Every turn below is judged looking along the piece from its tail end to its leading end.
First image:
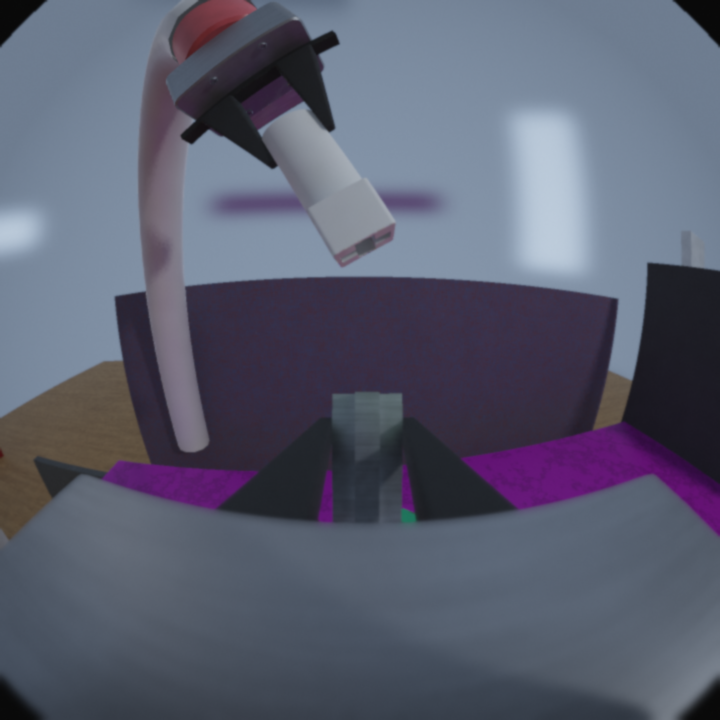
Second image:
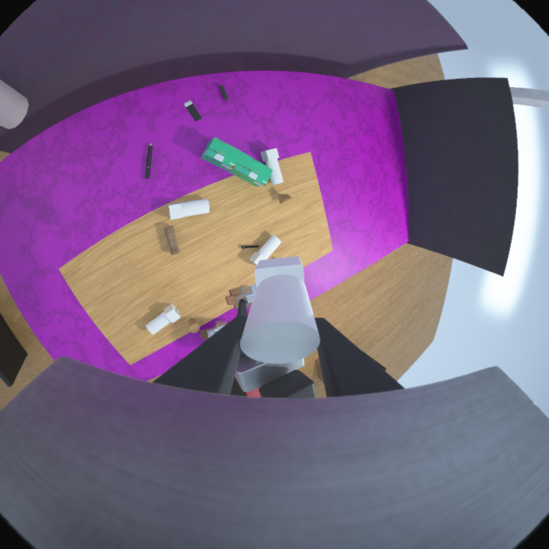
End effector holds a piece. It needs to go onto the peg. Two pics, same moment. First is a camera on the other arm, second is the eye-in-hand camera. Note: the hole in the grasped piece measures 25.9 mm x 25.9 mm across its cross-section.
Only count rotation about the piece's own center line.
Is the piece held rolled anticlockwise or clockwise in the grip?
Anticlockwise
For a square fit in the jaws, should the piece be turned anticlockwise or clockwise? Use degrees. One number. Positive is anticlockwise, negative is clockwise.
-7
